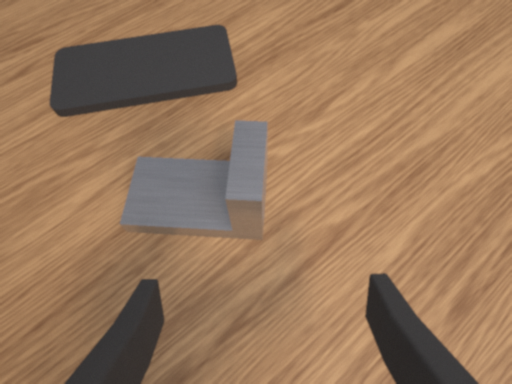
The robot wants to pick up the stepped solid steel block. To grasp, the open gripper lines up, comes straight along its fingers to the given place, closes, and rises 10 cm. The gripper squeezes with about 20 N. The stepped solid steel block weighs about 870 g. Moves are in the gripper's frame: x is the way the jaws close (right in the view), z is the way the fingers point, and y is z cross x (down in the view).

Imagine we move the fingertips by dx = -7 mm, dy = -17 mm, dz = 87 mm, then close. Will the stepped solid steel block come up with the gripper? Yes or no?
Yes

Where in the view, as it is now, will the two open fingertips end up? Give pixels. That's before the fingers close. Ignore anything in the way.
(182, 177) and (313, 174)

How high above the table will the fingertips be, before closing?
46 mm
